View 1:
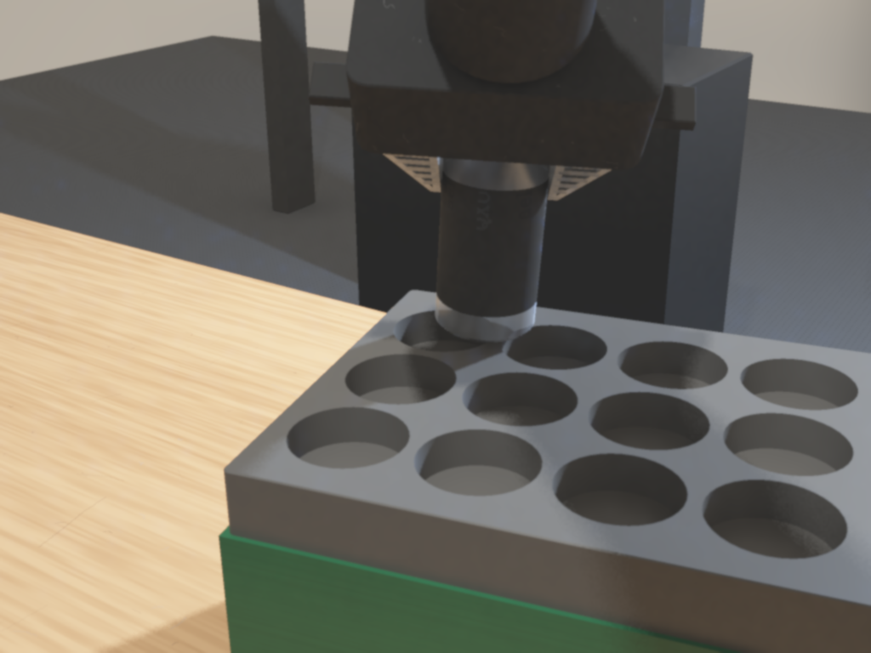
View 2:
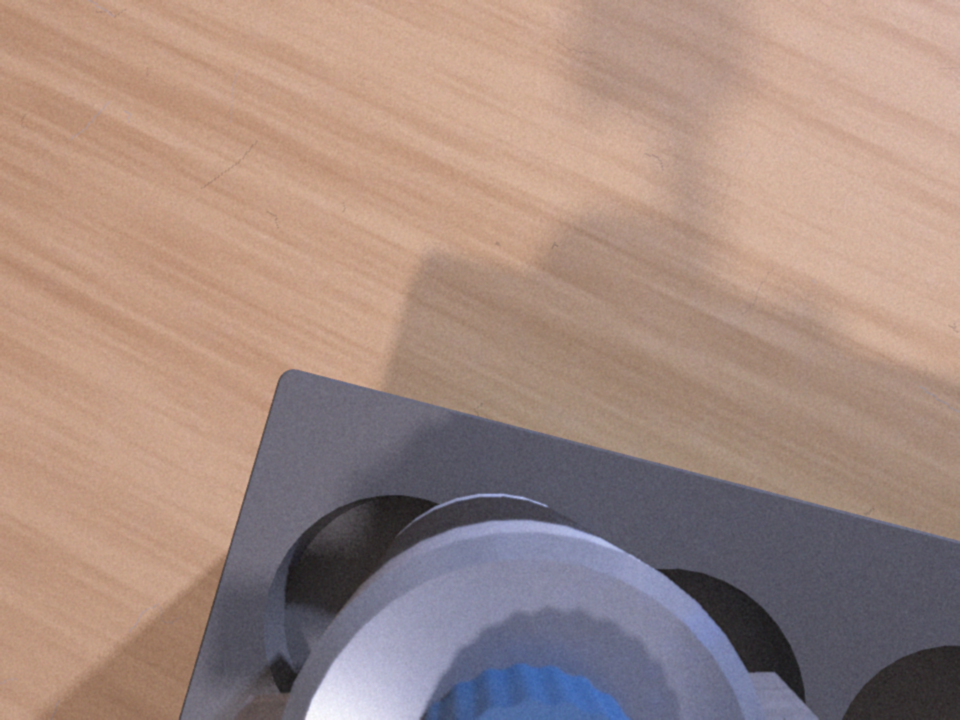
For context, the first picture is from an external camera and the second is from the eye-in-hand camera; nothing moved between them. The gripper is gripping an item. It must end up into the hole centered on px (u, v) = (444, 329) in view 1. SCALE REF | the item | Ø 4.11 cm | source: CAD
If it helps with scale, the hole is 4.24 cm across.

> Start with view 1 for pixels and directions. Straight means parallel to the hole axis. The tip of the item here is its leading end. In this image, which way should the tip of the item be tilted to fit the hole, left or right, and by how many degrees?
Right, 3 degrees
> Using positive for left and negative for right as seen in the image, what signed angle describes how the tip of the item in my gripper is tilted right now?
3°
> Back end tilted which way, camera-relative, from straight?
Toward the camera.
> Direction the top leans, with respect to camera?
Toward the camera.
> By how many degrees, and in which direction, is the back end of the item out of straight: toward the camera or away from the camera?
4°, toward the camera
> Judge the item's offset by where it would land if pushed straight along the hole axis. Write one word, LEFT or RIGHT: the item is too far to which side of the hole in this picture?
RIGHT
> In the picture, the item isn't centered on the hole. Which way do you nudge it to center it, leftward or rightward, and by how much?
Leftward, 16.6 mm
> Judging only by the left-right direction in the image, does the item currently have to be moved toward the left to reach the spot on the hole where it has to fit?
Yes
